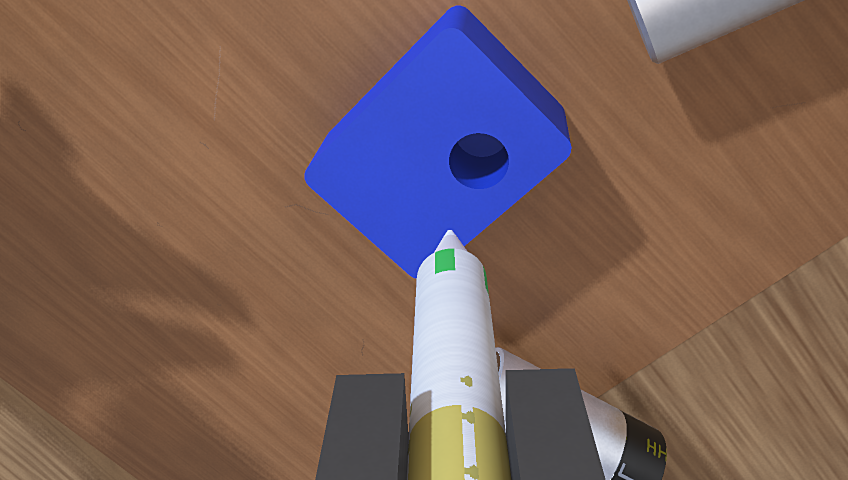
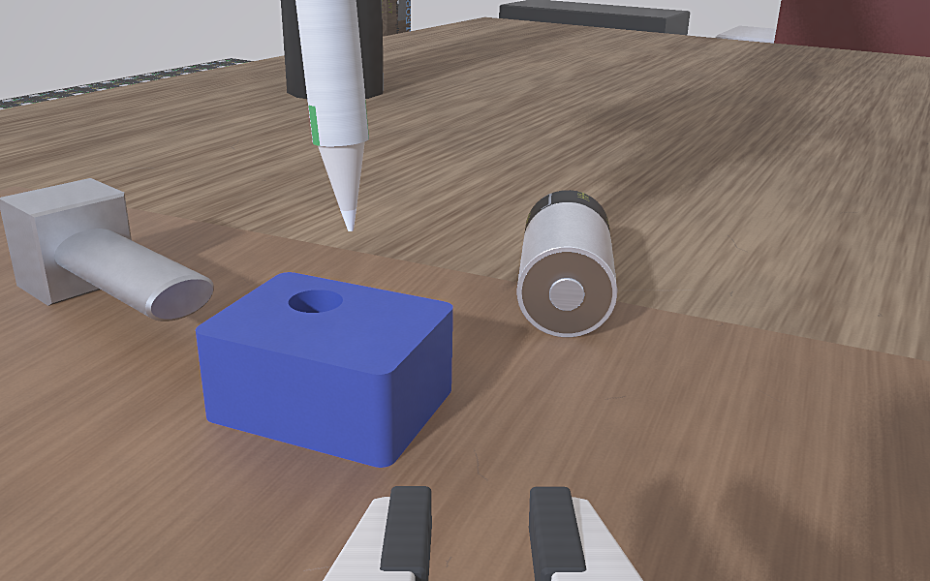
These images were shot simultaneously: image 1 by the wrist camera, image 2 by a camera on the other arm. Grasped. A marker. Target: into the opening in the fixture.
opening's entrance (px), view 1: [478, 161]
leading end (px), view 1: [450, 232]
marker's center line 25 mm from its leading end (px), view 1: [451, 280]
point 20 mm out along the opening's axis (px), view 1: [475, 192]
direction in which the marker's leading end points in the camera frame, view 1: [0.02, -0.42, 0.91]
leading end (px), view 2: [350, 230]
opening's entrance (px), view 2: [315, 300]
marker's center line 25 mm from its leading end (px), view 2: [341, 140]
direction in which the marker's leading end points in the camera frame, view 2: [0.05, 0.93, 0.36]
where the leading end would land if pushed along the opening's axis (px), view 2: [353, 304]
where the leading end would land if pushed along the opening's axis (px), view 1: [455, 194]

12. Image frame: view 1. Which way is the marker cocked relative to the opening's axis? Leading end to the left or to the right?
left

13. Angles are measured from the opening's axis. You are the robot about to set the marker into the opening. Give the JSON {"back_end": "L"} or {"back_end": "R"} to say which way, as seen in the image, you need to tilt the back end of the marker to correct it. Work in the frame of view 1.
{"back_end": "L"}

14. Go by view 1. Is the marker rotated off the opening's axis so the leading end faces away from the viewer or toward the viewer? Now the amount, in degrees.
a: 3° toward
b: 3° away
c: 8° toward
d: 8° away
b

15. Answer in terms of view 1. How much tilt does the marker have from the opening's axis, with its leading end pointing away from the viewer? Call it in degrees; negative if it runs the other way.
3

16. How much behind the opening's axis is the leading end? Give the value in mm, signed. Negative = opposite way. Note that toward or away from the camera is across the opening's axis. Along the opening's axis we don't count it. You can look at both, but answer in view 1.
10

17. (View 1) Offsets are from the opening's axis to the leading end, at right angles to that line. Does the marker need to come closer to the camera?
Yes.

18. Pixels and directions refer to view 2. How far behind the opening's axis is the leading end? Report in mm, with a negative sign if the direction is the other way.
-3

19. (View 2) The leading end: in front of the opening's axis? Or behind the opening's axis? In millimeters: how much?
3 mm in front
